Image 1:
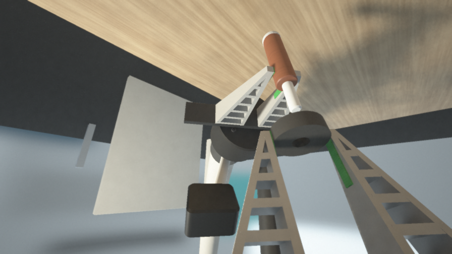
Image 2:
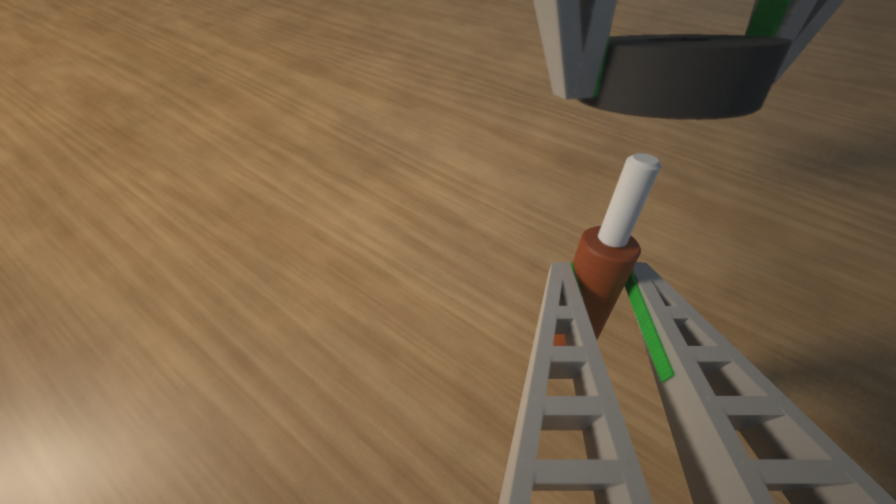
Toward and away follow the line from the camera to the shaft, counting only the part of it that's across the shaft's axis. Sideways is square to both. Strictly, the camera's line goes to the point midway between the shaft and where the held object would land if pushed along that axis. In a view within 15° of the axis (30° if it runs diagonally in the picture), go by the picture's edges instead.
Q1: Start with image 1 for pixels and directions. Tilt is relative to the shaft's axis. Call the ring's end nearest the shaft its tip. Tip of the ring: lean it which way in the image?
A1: Right
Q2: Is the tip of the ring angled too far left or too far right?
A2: Too far left
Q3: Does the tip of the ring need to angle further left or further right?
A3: Further right
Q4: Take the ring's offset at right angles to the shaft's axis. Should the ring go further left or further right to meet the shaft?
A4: right
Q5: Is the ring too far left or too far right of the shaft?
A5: left
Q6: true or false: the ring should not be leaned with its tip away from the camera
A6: true
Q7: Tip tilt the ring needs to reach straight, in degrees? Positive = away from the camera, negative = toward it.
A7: -6°
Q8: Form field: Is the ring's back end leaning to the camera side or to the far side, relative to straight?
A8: The back end leans 6° to the camera side.
